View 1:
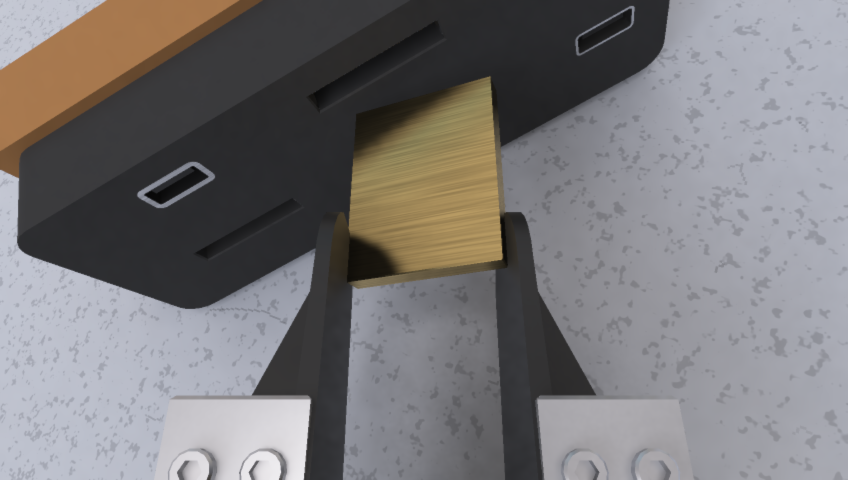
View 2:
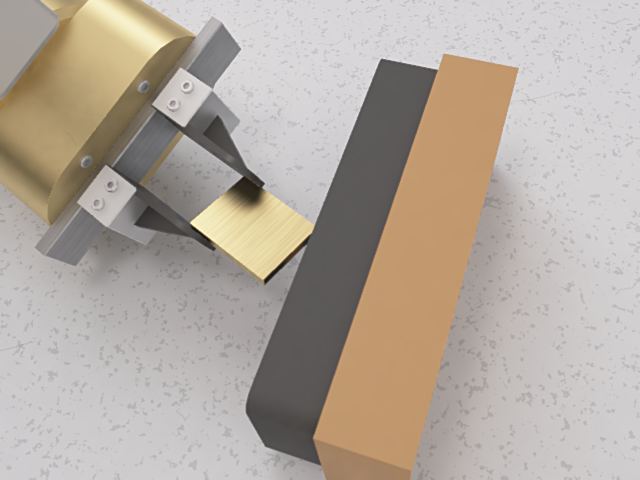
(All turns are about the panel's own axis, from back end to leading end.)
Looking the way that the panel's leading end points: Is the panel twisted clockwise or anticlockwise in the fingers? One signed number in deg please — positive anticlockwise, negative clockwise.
23

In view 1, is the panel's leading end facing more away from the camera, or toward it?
away

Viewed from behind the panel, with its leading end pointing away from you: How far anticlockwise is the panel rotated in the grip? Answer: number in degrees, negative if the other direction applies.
23

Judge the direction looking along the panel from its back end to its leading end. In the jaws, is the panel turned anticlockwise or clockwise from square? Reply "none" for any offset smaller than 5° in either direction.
anticlockwise
